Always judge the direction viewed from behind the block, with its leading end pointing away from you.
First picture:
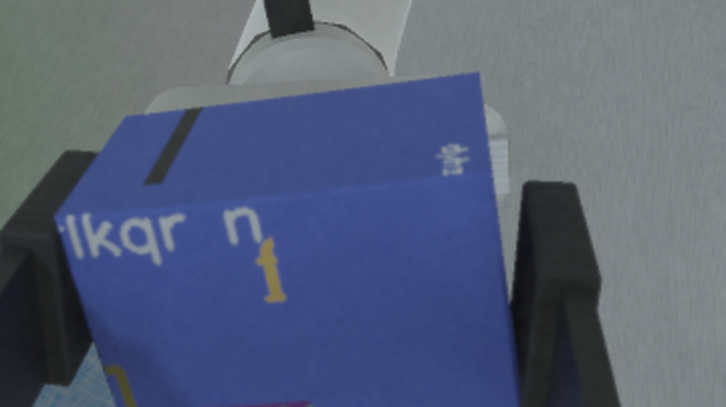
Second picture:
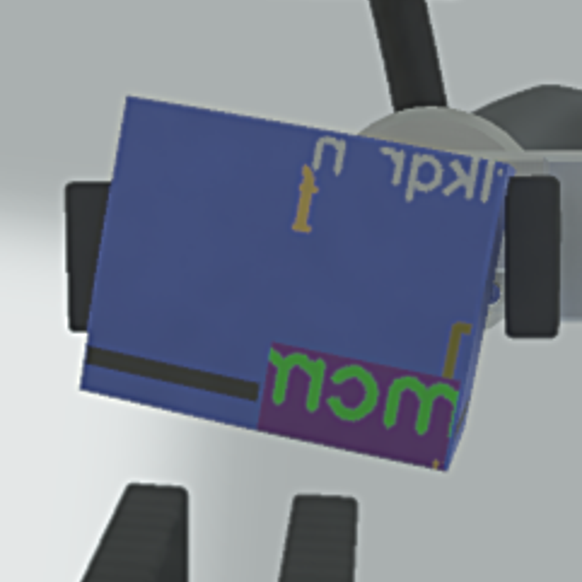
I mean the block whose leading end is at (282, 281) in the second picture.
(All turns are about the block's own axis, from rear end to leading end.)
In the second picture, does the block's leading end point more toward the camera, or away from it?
Toward
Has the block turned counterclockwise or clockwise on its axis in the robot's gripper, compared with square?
Counterclockwise
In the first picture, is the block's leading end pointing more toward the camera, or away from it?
Away
